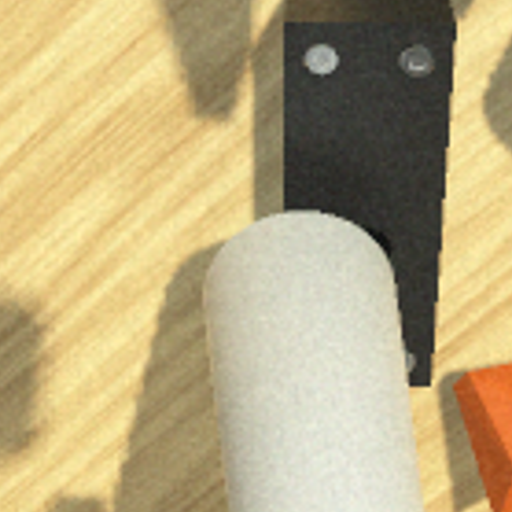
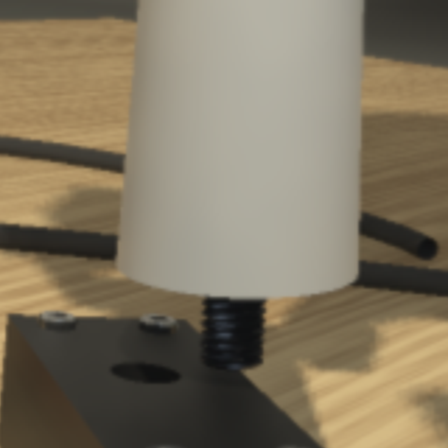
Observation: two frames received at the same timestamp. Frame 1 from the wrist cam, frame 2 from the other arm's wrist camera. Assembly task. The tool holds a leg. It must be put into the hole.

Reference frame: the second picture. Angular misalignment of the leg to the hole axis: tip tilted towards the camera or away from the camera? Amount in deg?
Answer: Away, 1 deg

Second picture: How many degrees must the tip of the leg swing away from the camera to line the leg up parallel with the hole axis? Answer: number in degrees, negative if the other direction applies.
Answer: -1

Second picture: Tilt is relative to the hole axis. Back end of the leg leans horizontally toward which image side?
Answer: Left

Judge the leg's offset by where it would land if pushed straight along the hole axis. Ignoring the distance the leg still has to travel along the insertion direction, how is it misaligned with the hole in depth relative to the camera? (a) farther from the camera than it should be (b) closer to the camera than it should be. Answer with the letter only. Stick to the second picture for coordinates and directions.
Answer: a

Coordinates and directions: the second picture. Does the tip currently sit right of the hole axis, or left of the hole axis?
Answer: Right

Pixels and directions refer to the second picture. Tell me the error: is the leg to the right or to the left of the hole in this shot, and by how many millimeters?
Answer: To the right, 10.1 millimeters
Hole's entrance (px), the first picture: [364, 251]
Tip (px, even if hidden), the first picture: [294, 259]
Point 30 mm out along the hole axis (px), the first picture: [369, 355]
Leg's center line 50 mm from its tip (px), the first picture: [318, 452]
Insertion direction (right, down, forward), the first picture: [-0.04, -0.64, 0.77]
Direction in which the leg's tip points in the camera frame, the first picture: [-0.12, -0.64, 0.76]
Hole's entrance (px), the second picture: [145, 373]
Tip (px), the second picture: [231, 362]
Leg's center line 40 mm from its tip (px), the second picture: [249, 24]
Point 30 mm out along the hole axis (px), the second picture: [174, 121]
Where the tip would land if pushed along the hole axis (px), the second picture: [229, 373]
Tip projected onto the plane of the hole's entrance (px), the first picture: [294, 254]
